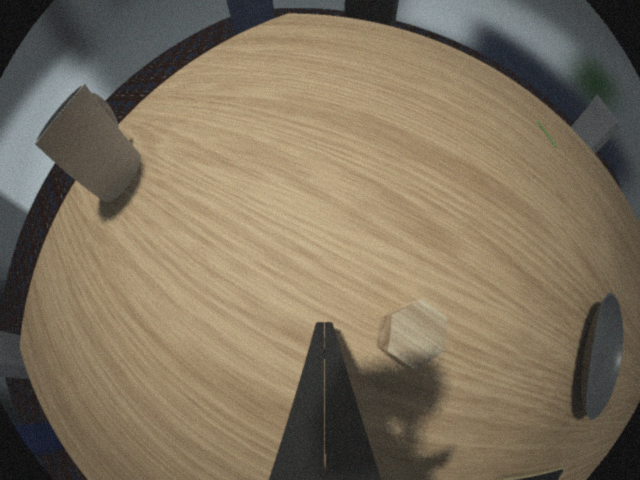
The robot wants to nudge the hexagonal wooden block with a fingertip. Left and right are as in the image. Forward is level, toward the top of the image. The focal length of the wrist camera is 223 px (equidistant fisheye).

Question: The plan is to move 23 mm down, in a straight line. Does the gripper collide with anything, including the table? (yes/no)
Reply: yes
